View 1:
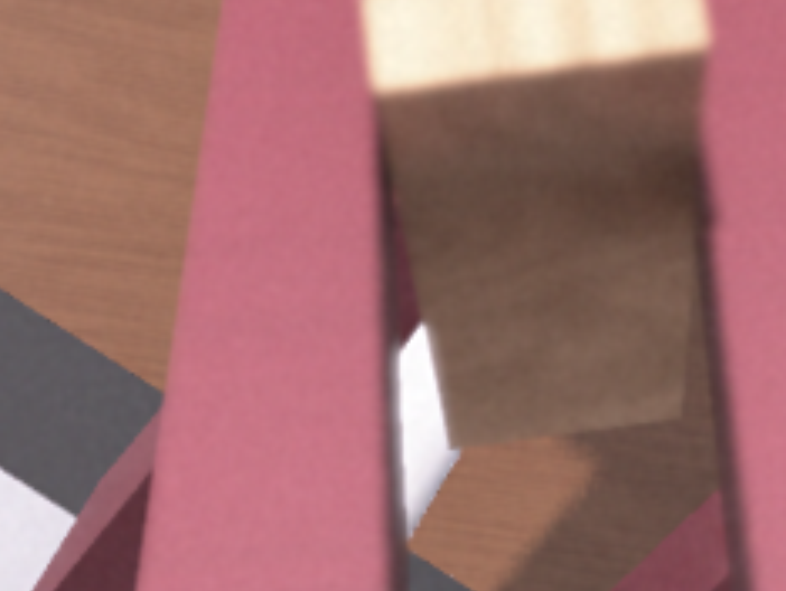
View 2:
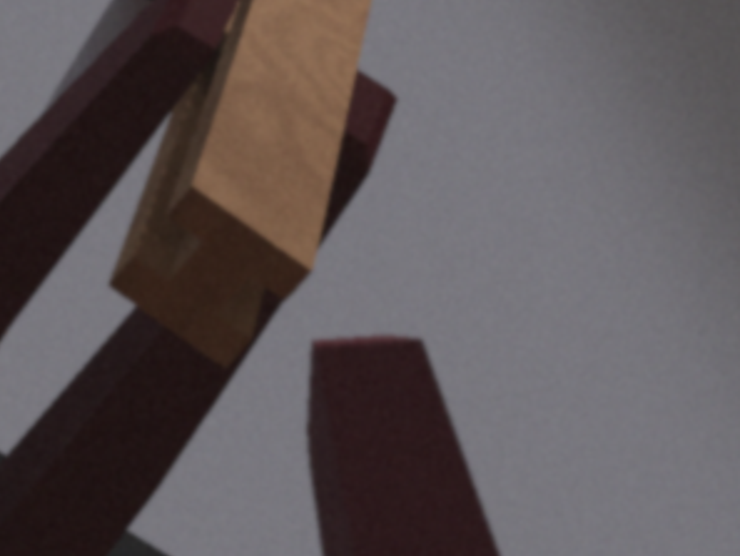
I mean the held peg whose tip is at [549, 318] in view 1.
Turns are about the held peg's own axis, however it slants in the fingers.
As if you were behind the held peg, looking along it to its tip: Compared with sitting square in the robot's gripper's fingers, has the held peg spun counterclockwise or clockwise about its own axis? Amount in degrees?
3.8 degrees counterclockwise

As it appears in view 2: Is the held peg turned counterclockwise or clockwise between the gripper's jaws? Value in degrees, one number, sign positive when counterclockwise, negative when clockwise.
-3.8

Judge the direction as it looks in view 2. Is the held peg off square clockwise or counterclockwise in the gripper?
clockwise
